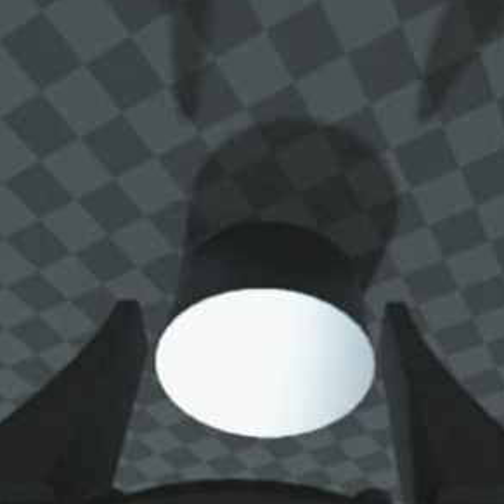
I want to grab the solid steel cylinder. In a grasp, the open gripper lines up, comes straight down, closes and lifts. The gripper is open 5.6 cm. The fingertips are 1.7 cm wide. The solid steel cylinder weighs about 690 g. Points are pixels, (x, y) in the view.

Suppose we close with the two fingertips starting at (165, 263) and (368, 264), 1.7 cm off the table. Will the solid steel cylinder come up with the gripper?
No
